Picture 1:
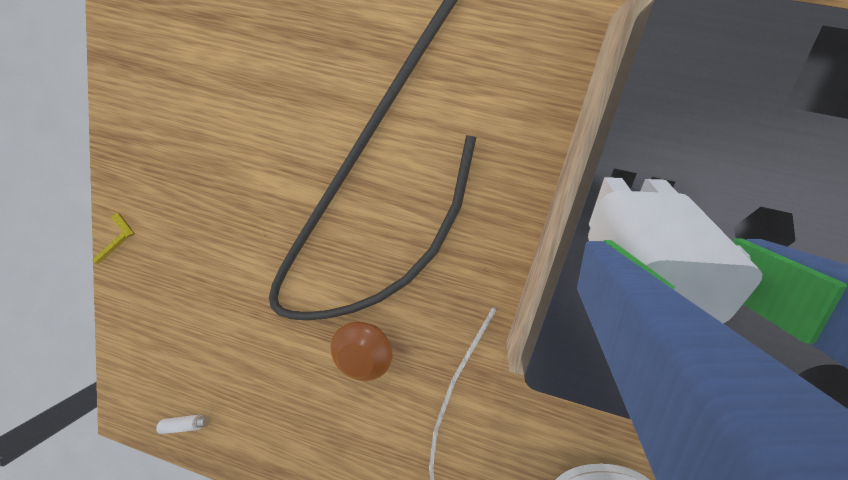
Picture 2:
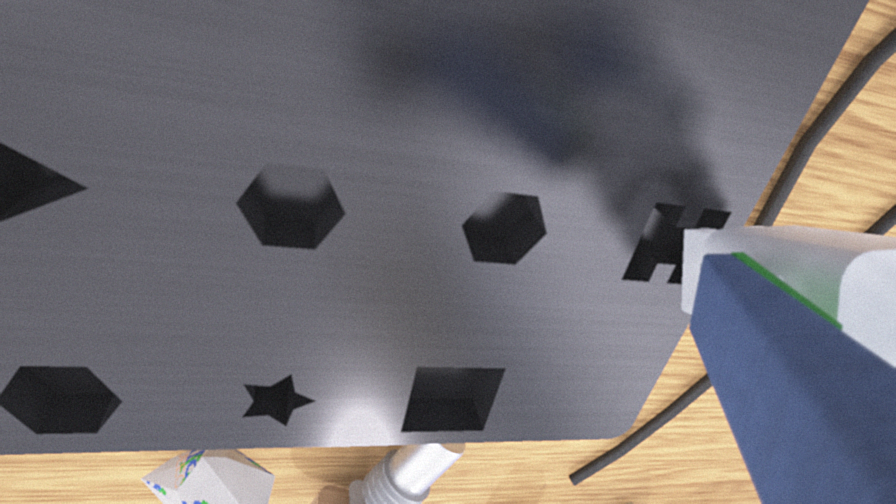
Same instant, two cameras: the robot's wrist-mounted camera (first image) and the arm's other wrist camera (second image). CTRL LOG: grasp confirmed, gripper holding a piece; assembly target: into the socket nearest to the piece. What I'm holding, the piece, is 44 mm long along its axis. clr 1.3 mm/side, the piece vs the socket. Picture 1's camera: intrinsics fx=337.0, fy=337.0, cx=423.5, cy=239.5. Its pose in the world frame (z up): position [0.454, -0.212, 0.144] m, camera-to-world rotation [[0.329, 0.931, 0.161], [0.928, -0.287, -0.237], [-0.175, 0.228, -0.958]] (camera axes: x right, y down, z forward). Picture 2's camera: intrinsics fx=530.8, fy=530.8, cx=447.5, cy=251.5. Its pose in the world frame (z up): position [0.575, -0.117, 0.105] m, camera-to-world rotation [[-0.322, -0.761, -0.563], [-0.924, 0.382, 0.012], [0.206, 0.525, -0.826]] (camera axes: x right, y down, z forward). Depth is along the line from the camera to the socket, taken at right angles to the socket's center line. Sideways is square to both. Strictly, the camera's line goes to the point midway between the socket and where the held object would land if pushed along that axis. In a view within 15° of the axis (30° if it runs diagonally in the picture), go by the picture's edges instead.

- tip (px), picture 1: [624, 201]

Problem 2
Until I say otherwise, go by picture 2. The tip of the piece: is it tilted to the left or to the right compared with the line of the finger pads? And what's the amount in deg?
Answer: 9° left
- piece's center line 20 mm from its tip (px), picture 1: [646, 236]
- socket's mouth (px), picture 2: [675, 246]
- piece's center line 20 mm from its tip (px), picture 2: [786, 285]
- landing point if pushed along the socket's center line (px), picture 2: [697, 249]

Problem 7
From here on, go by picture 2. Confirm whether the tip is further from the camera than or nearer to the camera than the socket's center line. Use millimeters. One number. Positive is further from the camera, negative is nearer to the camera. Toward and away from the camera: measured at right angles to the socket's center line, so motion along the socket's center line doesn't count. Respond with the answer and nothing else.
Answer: +6

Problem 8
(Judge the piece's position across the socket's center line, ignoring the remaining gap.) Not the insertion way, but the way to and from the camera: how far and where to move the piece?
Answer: 6 mm closer to the camera
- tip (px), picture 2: [718, 267]

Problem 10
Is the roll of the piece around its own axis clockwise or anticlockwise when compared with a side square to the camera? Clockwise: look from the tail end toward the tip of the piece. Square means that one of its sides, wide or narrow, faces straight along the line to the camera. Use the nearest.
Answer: anticlockwise

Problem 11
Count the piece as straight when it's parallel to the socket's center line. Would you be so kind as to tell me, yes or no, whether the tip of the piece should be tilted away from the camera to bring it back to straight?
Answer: No

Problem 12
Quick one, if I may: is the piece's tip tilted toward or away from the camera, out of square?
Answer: Away
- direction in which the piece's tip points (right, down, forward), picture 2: [-0.16, -0.14, 0.98]
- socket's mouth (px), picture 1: [633, 203]
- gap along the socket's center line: 8 mm

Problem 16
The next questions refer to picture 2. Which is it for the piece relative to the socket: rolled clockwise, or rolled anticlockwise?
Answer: anticlockwise
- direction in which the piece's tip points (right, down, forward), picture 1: [0.13, -0.60, 0.79]
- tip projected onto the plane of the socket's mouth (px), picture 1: [615, 199]
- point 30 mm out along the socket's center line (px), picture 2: [762, 326]

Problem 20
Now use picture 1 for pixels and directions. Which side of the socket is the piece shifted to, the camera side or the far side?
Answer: The camera side, 6 mm.

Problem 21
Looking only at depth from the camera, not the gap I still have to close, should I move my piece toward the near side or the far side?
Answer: Toward the far side.
